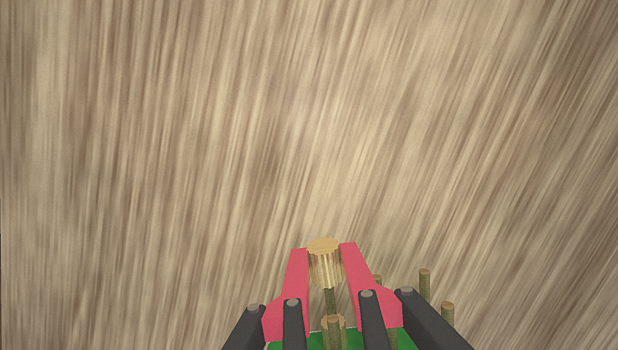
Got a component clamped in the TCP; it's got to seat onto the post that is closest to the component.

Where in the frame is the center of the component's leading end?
(327, 277)
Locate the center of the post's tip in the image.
(332, 318)
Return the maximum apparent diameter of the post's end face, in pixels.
12
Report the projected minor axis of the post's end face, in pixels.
9
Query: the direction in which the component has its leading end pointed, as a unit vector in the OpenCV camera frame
[0.15, 0.94, 0.31]
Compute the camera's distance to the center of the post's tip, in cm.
19.0 cm
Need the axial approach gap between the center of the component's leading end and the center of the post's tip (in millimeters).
28.2
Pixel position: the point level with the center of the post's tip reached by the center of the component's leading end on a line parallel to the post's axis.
(332, 318)
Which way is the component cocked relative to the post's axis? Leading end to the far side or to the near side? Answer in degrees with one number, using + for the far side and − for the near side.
2
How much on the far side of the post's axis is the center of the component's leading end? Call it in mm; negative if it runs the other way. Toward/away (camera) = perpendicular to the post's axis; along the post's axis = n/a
0.0
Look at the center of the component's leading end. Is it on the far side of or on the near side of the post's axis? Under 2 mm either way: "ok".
ok
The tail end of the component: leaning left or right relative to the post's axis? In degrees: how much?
2° left
